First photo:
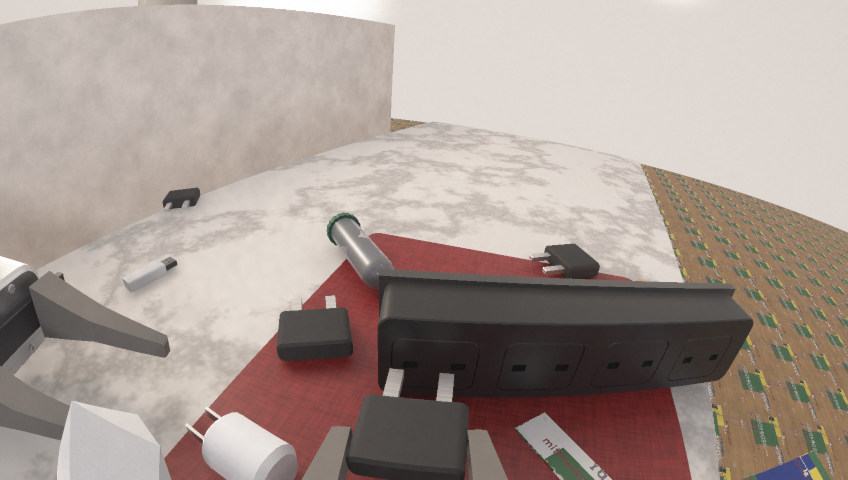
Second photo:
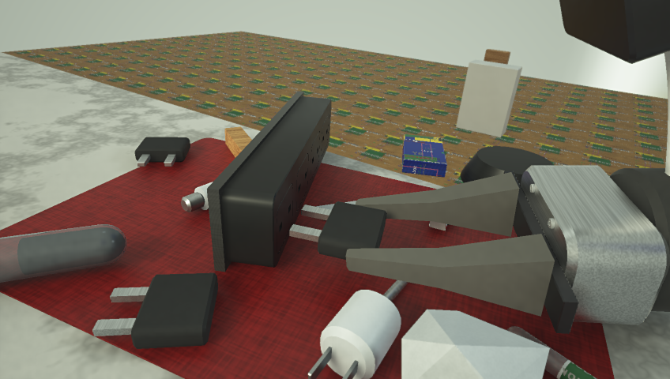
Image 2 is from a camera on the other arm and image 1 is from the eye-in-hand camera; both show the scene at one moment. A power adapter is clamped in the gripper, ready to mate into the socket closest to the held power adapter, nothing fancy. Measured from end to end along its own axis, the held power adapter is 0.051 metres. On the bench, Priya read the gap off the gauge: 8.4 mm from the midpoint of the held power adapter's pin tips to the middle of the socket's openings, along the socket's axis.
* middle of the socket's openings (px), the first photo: [434, 366]
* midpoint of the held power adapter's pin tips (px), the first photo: [421, 373]
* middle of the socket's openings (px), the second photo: [285, 217]
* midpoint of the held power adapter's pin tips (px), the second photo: [296, 219]
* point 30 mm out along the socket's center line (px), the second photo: [333, 223]
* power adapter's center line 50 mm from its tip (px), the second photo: [379, 236]
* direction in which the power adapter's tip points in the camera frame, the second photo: [-0.97, -0.18, 0.17]
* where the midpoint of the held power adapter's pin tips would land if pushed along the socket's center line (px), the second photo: [283, 217]
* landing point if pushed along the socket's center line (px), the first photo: [422, 360]

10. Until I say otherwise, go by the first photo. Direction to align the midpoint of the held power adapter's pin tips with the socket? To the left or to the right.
right

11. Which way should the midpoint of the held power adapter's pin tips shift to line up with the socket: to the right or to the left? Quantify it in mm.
right, 5.5 mm

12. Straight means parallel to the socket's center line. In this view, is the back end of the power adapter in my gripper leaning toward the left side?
Yes

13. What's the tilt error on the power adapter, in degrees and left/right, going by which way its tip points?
6.0° right

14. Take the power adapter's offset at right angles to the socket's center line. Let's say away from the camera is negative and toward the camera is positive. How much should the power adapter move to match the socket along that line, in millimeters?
-3.5 mm

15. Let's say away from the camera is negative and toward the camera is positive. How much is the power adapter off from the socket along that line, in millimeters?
+3.5 mm

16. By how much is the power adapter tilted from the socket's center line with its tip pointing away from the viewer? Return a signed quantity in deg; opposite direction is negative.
-1.1

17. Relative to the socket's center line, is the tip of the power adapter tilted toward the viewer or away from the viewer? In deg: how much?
toward, 1.1°

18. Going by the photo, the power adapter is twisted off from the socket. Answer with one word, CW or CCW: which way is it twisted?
CCW
